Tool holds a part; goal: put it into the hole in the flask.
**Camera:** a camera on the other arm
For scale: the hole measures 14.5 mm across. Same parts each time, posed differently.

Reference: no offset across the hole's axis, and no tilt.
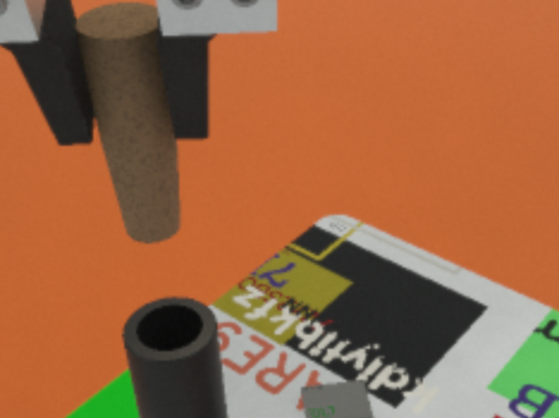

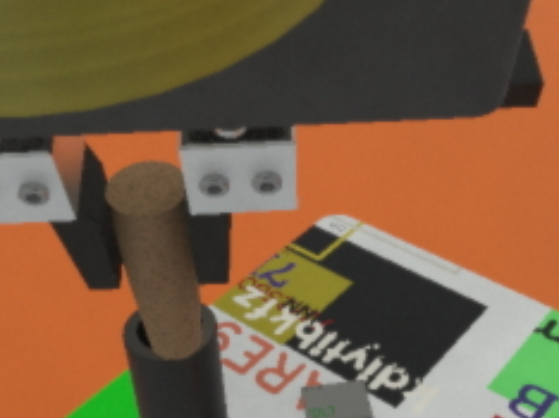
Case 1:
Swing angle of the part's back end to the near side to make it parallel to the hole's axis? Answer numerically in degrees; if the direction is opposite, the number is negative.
-7

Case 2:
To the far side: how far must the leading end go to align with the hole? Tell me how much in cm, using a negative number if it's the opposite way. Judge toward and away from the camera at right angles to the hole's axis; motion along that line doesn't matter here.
0.50

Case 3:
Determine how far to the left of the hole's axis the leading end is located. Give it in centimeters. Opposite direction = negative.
-0.10

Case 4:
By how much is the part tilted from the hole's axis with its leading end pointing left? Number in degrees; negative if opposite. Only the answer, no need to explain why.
-1

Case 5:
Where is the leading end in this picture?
(176, 339)

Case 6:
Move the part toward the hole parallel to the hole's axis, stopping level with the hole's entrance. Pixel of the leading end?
(177, 342)

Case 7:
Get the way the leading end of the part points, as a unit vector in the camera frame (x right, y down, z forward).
[0.01, 0.71, 0.70]

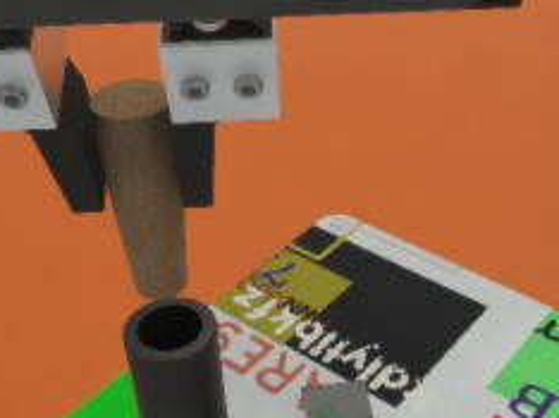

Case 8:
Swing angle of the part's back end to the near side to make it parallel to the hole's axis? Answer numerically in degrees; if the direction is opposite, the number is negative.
0

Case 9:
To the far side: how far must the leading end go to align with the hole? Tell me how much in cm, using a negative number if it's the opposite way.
-0.01

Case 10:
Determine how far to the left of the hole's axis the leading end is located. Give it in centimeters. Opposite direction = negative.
0.02

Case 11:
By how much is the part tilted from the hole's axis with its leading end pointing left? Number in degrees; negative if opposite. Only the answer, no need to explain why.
0

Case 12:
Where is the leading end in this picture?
(161, 282)

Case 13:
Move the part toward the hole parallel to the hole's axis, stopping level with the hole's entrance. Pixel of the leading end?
(168, 327)

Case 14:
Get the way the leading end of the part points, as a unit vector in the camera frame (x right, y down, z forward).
[0.02, 0.79, 0.61]

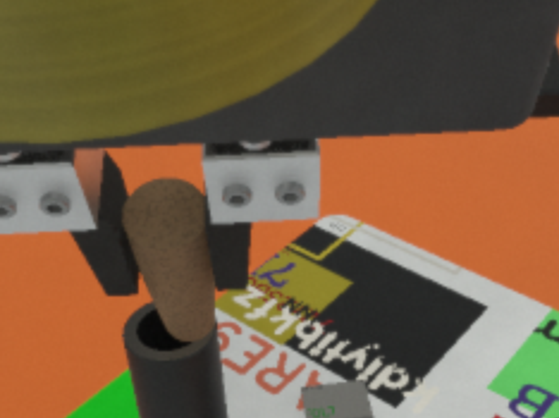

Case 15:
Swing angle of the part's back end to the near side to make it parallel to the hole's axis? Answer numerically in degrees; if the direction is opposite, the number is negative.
-22

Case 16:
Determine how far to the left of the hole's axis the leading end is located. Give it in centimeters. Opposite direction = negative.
-0.46

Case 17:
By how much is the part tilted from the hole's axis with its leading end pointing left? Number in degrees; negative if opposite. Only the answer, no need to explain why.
-3

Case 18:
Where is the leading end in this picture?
(190, 318)

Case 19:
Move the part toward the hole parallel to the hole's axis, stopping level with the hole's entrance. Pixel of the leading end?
(191, 326)

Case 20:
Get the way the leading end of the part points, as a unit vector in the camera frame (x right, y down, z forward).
[-0.02, 0.51, 0.86]

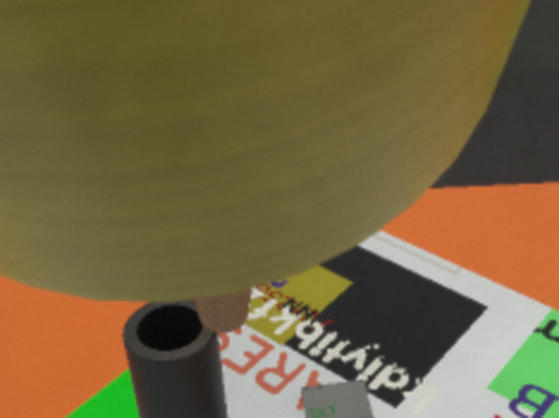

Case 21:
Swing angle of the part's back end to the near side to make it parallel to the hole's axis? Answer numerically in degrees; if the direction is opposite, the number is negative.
-17

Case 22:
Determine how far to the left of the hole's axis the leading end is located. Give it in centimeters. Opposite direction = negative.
-1.20

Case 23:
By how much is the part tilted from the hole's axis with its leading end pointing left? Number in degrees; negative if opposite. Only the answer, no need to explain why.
2

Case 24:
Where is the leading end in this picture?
(223, 311)

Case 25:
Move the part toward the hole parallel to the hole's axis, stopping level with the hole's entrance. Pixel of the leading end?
(224, 322)

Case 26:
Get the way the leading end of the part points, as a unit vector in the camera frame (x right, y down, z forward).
[-0.07, 0.59, 0.80]

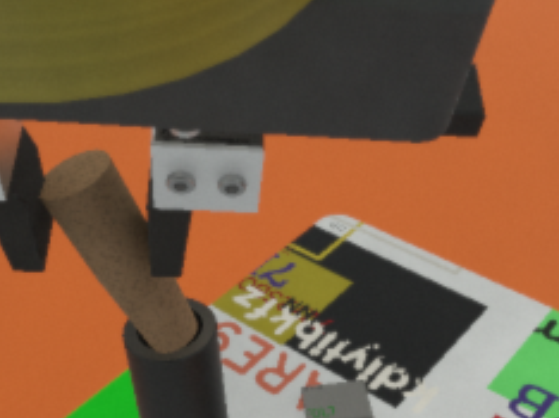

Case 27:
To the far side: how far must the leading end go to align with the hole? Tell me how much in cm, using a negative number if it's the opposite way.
0.42

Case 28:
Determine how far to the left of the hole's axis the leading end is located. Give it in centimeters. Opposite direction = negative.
-0.07

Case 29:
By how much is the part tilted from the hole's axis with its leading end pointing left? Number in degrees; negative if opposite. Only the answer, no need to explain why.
-18

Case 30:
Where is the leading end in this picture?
(174, 333)

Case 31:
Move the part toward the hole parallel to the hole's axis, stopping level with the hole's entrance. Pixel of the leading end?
(175, 340)

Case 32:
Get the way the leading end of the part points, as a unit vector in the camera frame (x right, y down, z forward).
[0.33, 0.74, 0.58]

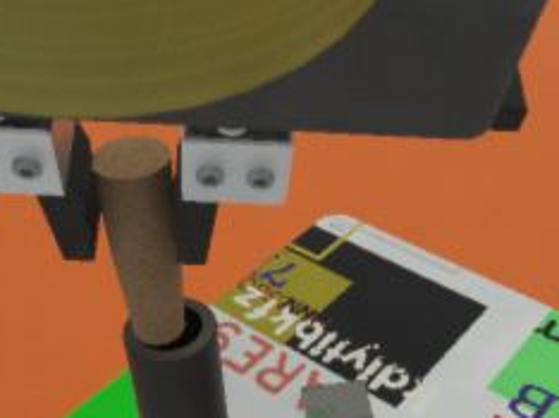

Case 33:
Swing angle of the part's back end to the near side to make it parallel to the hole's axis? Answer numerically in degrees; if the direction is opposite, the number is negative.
0

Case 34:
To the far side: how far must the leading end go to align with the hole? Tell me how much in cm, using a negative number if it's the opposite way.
0.08

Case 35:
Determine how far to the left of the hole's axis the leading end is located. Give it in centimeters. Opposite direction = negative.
0.21

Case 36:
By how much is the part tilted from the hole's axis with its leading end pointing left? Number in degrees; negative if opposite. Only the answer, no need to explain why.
0

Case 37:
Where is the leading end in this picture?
(159, 326)

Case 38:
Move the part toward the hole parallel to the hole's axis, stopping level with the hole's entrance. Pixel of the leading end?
(160, 331)

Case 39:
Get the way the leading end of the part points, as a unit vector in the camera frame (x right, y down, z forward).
[0.02, 0.79, 0.61]

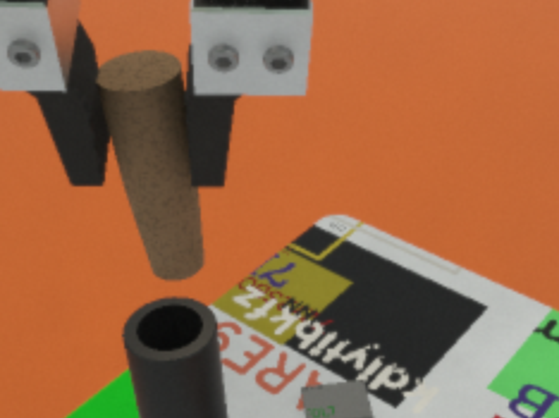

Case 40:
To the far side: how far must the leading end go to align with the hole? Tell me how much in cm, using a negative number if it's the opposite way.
0.25

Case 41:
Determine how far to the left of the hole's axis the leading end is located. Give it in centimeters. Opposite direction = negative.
-0.37

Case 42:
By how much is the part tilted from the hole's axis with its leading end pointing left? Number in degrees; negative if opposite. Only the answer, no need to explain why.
-3

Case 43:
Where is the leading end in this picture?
(178, 263)

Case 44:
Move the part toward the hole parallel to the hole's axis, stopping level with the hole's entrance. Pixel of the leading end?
(188, 332)

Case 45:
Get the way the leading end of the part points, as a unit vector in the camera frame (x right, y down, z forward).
[0.06, 0.79, 0.61]
